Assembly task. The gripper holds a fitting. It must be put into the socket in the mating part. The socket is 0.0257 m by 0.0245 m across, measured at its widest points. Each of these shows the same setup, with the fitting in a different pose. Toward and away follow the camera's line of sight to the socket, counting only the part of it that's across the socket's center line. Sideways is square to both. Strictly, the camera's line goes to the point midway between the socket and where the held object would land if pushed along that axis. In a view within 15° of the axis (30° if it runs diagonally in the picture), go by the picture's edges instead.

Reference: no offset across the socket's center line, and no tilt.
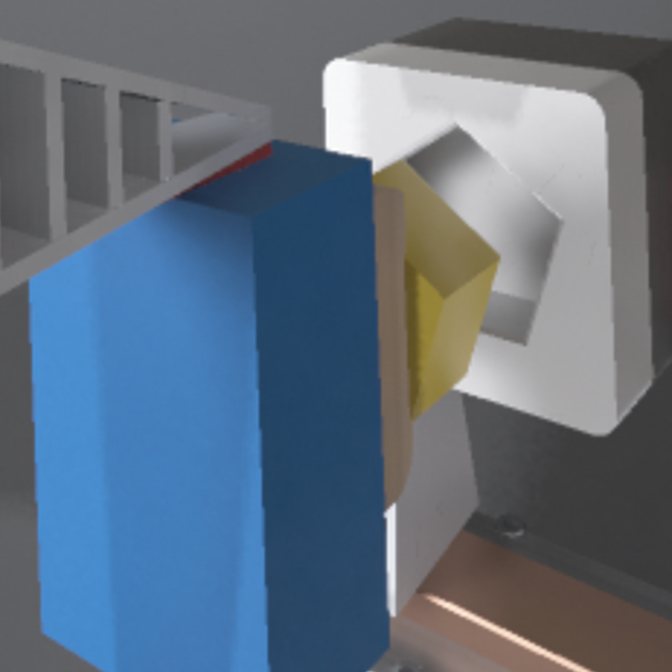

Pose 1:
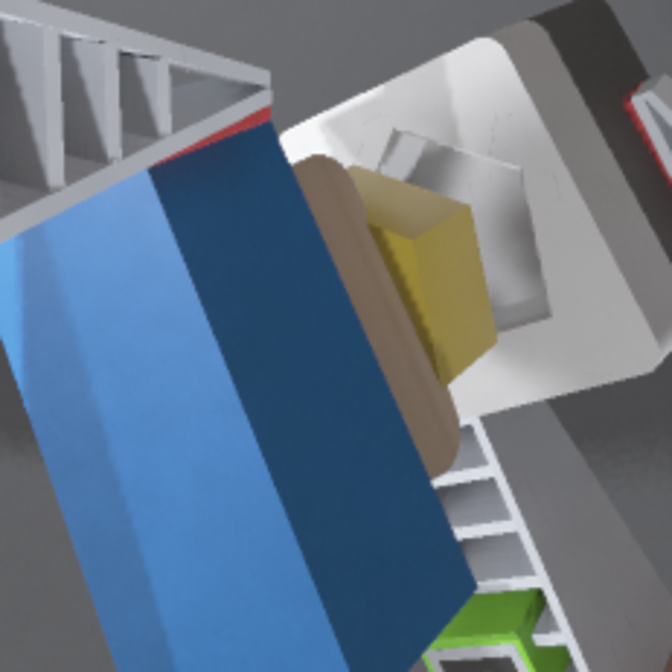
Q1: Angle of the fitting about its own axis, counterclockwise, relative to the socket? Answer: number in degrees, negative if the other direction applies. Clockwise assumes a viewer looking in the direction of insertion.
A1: 0
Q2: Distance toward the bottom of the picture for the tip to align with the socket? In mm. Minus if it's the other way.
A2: -0.1
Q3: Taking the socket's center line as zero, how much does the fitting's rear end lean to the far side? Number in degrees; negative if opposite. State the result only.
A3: 0

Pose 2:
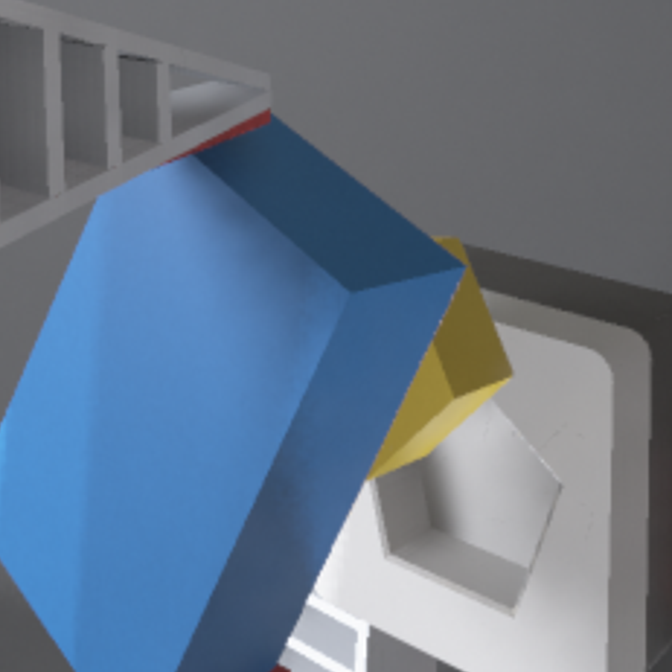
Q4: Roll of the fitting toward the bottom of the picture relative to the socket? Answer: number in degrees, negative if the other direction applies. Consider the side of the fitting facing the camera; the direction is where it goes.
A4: 23
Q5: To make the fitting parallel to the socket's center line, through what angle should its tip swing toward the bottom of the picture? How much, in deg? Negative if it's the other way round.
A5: -2
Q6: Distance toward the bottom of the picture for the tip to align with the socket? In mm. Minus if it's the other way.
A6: 15.3
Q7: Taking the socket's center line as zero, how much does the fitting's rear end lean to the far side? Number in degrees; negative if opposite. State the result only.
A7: 0

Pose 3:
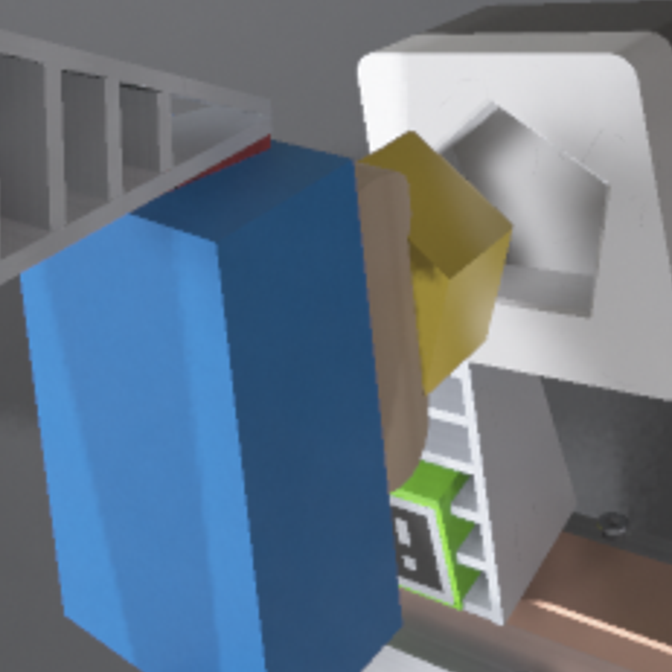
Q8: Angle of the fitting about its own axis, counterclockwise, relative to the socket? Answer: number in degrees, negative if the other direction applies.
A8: -7
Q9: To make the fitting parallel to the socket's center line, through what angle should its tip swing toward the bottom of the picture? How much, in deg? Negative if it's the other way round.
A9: 2
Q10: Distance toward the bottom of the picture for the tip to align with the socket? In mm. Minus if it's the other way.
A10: 3.4
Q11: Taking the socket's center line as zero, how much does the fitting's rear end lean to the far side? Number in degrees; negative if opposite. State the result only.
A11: 5

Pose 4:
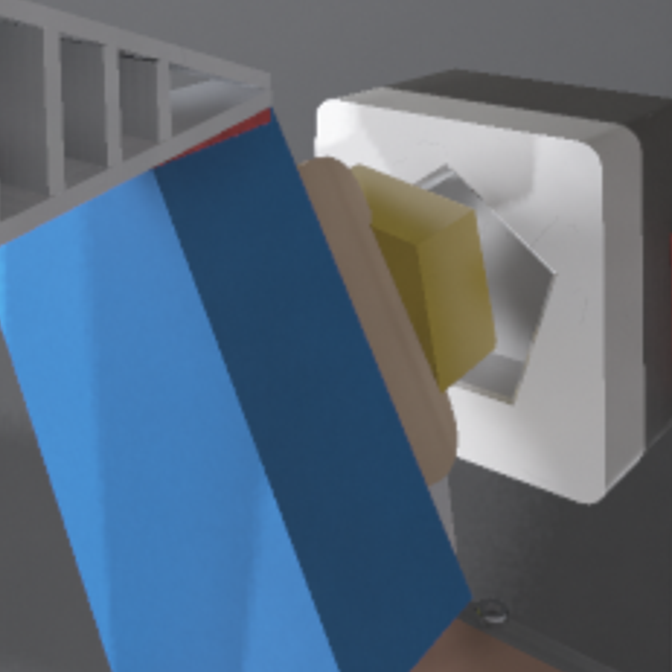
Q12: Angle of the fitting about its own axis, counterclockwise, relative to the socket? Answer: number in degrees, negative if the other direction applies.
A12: 26
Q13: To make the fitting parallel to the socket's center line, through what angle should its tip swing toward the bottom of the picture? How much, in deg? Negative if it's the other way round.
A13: 4
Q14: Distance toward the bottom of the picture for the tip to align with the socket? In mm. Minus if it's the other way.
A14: 3.5

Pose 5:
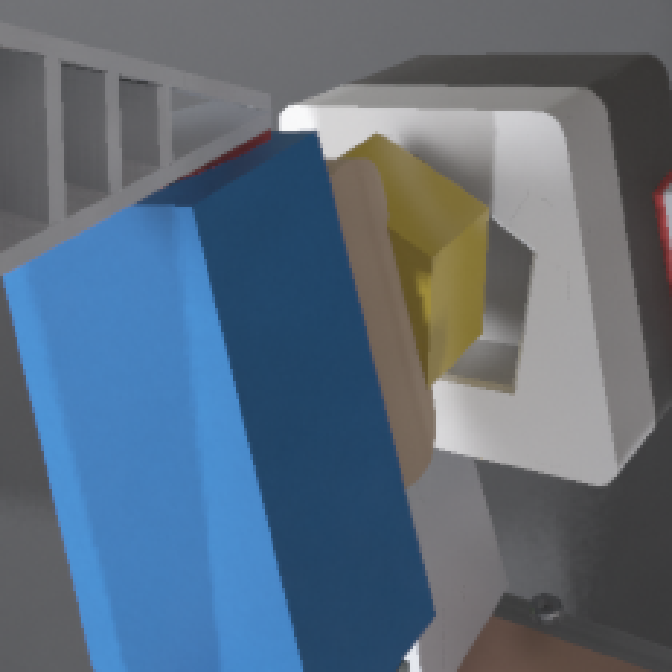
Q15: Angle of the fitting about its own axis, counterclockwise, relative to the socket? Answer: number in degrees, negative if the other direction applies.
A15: 3
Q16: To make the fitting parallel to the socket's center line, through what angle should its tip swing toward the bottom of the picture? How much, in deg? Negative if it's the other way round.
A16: 4
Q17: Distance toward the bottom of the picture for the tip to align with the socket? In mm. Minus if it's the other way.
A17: 5.1

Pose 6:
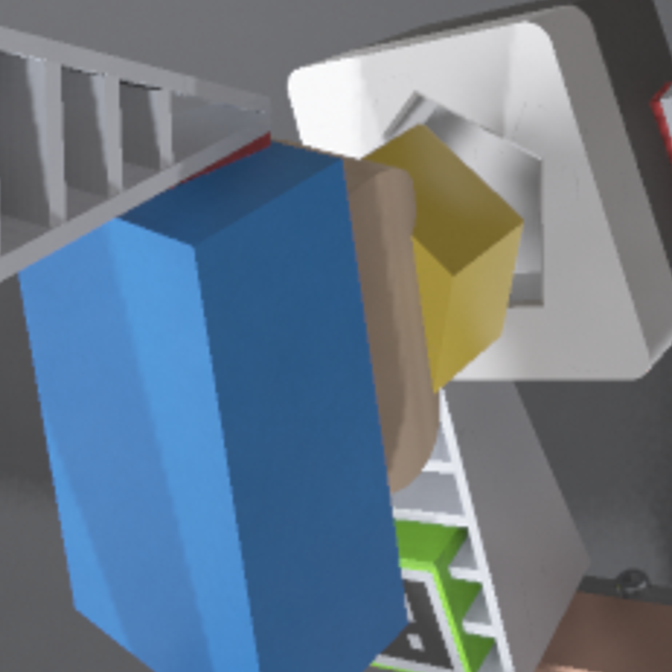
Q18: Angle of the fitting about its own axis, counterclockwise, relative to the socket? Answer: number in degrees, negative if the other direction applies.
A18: -15
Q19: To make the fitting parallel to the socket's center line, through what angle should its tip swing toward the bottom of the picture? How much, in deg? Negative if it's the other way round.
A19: 2
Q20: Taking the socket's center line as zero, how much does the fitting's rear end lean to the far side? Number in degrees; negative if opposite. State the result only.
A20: 11

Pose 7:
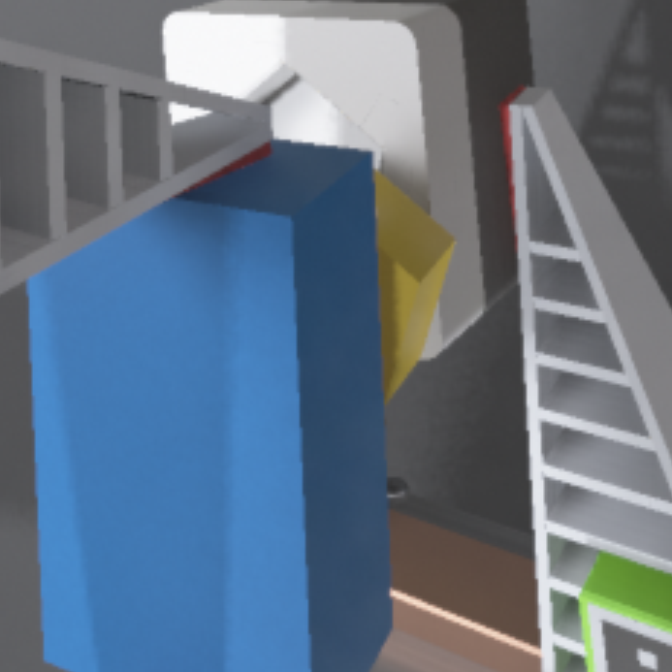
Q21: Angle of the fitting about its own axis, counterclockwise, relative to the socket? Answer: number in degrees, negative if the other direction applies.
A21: -3
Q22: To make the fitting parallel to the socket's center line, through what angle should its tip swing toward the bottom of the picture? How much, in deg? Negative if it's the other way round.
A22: 5
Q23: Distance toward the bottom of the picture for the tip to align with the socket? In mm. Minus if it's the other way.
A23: -11.7
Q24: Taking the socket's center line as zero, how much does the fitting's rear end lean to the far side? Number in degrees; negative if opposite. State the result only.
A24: -7
